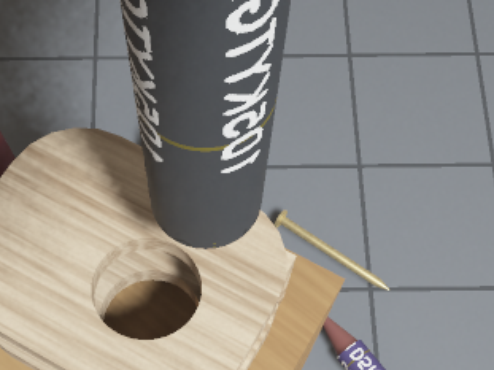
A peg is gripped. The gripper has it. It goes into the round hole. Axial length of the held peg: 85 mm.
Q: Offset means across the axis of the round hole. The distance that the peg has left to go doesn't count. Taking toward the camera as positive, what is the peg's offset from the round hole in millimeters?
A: -8 mm
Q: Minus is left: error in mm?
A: 12 mm
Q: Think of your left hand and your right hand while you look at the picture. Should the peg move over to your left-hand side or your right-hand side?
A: It should move over to the left-hand side.
